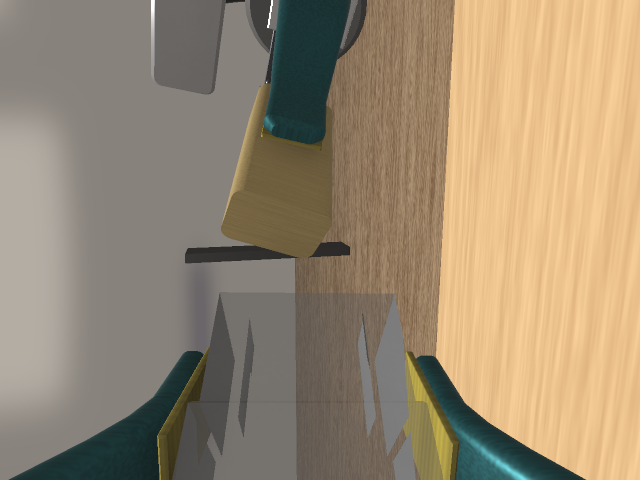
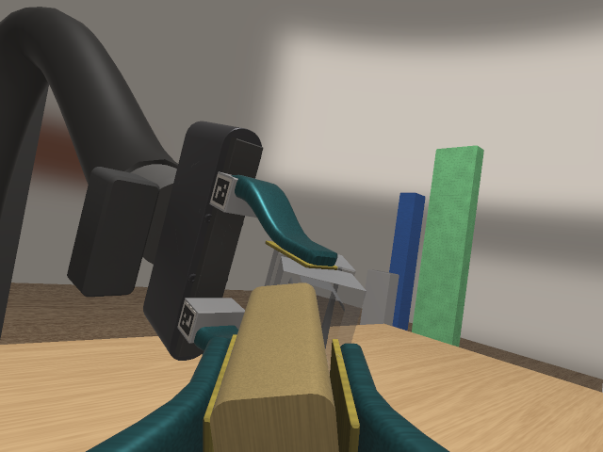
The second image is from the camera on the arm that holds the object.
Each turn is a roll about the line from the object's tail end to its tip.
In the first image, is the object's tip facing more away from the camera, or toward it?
Toward

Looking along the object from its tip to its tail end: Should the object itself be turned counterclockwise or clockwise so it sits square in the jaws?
Counterclockwise

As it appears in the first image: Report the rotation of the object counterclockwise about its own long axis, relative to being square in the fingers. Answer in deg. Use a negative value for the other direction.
-8

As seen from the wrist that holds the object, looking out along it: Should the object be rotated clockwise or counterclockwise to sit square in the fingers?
Clockwise

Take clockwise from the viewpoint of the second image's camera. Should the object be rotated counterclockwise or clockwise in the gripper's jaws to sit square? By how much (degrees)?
Clockwise, 8 degrees
